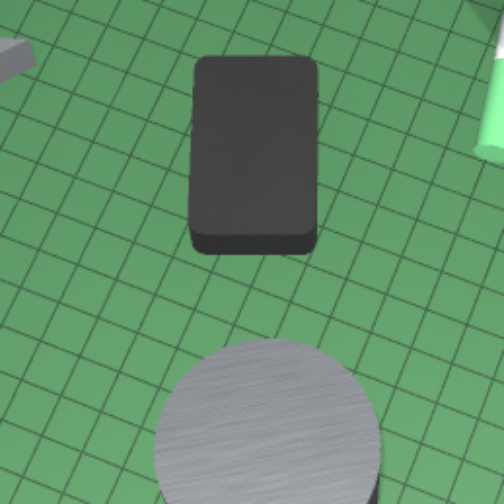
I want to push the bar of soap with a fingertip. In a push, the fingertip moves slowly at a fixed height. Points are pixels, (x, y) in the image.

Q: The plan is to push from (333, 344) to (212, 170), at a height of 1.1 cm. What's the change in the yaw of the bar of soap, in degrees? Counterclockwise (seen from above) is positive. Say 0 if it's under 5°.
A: -18
